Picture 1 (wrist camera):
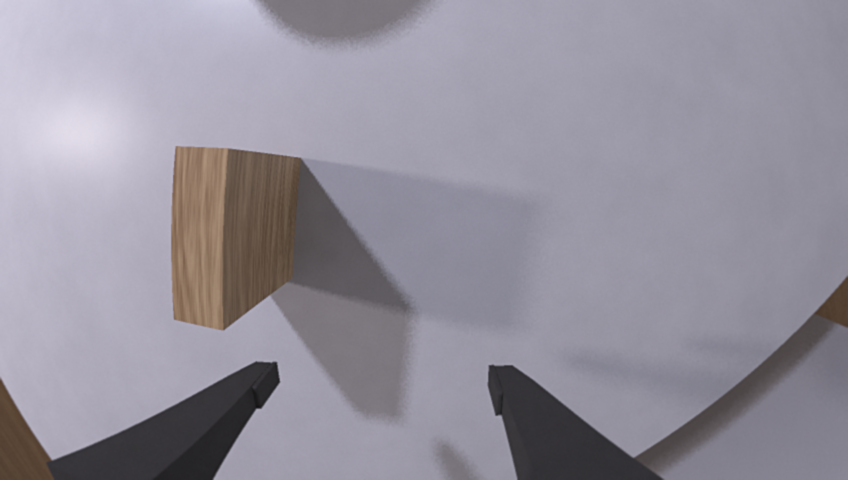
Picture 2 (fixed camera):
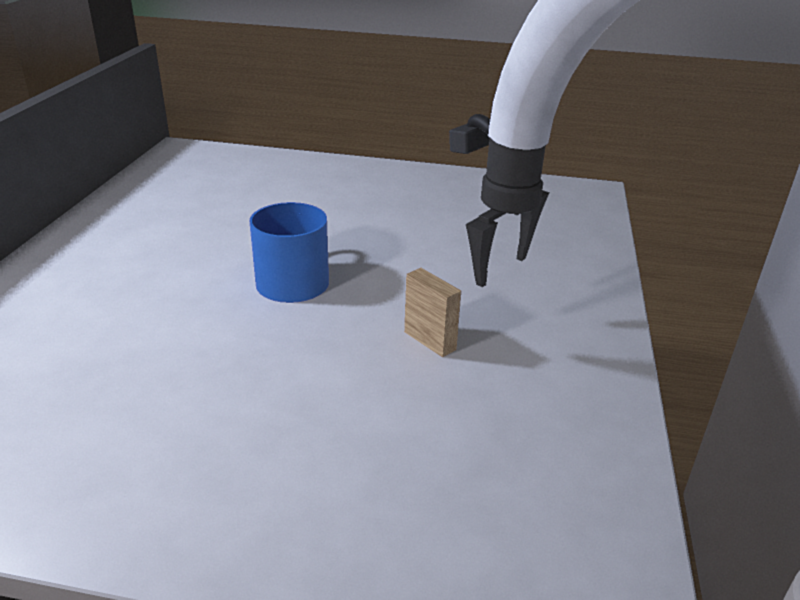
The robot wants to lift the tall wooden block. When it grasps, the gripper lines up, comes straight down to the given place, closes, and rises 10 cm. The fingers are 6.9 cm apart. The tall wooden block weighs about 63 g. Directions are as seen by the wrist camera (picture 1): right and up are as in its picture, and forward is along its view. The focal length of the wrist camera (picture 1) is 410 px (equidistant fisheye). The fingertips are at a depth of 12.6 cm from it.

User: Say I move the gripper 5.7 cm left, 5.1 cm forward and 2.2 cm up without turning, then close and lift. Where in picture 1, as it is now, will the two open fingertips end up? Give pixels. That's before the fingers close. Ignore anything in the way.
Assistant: (205, 286) and (340, 288)

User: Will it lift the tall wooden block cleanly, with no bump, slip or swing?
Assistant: Yes

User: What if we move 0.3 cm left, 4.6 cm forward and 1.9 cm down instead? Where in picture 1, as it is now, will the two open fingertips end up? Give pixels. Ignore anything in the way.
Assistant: (309, 380) and (462, 382)

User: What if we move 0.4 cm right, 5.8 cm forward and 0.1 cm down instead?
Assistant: (329, 336) and (477, 337)

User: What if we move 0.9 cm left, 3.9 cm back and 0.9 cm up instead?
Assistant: (195, 380) and (476, 394)

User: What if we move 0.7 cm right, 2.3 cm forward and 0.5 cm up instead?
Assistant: (314, 342) and (496, 342)

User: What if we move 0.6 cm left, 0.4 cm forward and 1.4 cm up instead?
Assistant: (264, 328) and (468, 331)

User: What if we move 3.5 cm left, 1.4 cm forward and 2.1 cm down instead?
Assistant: (216, 402) and (385, 415)

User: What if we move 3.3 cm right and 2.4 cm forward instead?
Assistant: (384, 356) and (561, 351)
